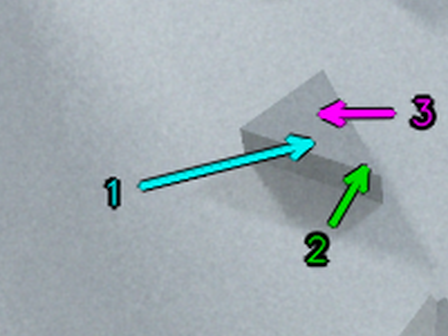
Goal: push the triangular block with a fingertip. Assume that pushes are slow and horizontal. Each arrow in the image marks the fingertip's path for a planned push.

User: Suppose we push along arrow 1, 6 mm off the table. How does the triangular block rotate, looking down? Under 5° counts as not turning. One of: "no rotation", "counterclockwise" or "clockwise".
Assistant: clockwise
